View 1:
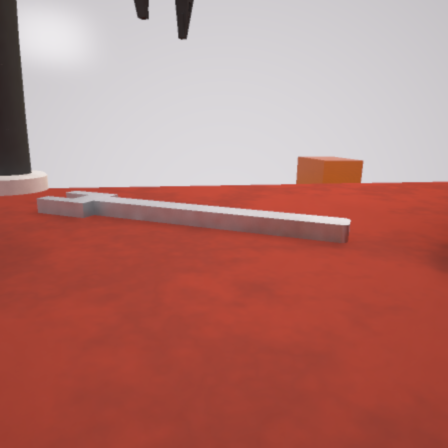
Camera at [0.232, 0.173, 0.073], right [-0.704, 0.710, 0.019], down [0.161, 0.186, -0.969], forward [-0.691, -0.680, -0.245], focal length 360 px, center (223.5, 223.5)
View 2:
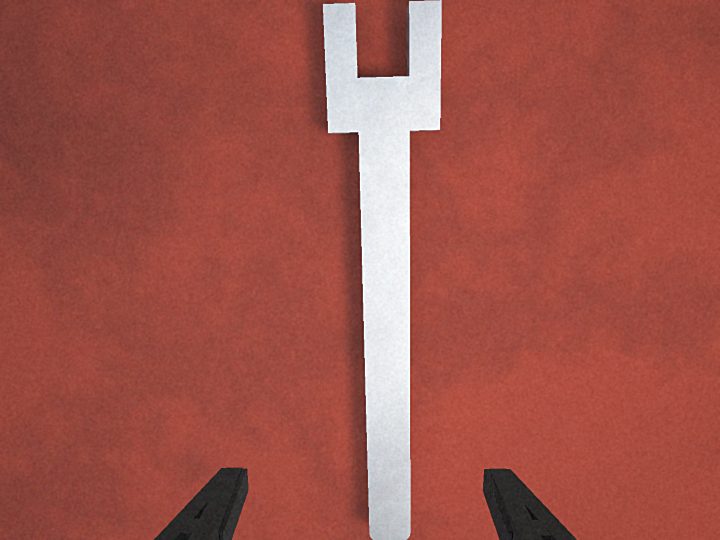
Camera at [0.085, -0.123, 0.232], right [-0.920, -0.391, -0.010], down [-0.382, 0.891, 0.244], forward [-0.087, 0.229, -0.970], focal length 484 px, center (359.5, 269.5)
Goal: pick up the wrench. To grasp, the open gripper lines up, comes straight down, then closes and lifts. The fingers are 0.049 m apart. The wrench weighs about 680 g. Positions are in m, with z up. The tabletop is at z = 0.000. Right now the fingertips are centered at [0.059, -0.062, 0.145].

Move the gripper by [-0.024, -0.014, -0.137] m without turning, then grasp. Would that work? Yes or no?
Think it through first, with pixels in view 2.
Open fingertips: [372, 284] and [474, 284]
Their height above the table: 0.008 m
Way in: a finger hits the wrench at [371, 291].
Answer: No
